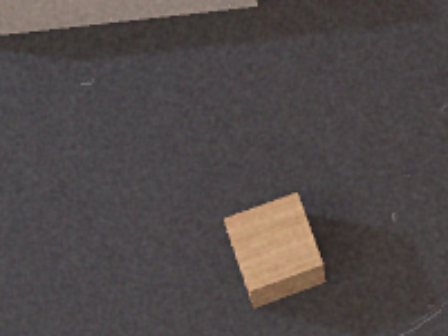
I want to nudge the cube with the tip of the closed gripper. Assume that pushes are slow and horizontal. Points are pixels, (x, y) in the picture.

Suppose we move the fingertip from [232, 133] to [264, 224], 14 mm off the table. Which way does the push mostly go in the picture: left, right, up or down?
down

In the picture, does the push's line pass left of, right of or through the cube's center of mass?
Through it

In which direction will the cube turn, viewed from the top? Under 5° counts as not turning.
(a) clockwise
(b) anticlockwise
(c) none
c
